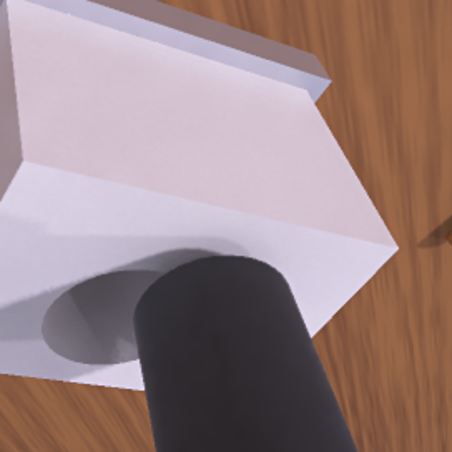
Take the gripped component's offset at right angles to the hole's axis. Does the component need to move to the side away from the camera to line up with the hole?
Yes

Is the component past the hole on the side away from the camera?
No

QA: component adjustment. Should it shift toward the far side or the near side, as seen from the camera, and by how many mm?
Far side, 2.6 mm

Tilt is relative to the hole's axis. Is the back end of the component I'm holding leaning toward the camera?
Yes.

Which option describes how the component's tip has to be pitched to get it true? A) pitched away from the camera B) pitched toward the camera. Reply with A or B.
B

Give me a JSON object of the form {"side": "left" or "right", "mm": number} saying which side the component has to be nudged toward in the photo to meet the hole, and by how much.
{"side": "left", "mm": 13.1}

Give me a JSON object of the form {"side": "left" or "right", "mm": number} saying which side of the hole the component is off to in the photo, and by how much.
{"side": "right", "mm": 13.1}
